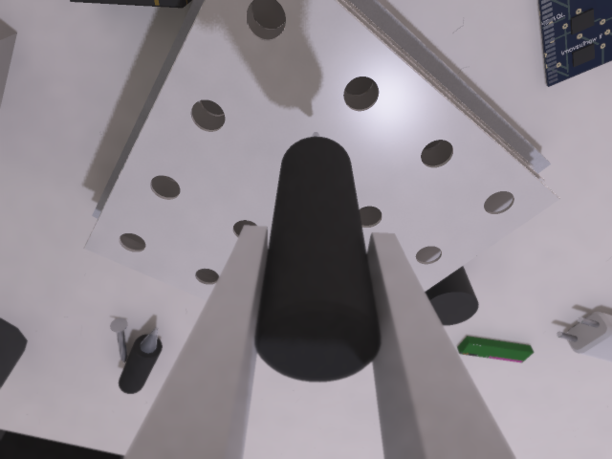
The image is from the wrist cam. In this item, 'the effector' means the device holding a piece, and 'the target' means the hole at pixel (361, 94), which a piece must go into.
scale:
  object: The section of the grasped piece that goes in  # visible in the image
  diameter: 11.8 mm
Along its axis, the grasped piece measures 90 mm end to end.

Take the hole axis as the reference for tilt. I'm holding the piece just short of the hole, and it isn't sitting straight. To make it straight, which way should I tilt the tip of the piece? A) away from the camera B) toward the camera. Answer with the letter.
B
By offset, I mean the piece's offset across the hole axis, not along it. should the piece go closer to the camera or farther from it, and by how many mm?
closer to the camera, 8.0 mm
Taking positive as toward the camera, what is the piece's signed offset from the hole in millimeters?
-8.0 mm
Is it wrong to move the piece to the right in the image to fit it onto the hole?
No
